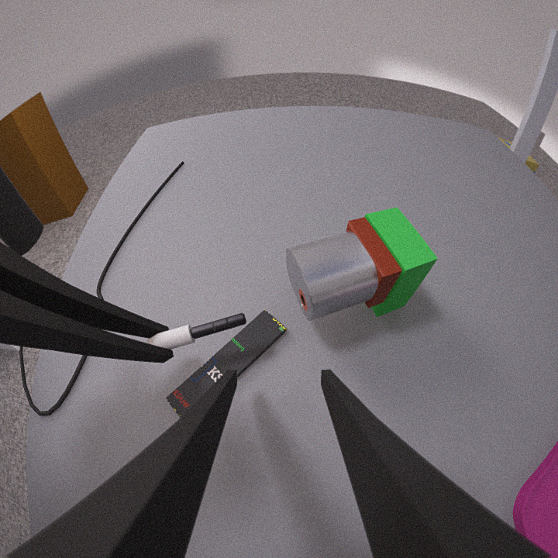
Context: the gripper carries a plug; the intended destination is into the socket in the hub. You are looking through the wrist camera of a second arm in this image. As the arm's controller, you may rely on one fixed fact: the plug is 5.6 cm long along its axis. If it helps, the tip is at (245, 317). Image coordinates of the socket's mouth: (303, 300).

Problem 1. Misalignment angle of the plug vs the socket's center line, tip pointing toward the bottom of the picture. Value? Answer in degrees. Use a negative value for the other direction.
0
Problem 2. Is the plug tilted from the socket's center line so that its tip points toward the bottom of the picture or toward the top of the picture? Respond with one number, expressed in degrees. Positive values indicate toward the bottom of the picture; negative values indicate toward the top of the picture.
0
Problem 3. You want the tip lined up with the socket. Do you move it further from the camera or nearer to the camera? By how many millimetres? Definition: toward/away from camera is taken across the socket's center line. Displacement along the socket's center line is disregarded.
Unclear from this view: probably between 8.0 mm nearer and 4.0 mm further. A closer look or another angle would help.
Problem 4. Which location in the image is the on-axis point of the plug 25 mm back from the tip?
(200, 331)
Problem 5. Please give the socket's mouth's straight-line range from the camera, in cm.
14.1 cm
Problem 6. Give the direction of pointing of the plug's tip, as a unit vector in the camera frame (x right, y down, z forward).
[0.95, -0.28, 0.14]
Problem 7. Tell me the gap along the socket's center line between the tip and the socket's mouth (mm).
32.1
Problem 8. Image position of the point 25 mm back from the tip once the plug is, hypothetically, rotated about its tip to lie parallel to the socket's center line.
(200, 331)
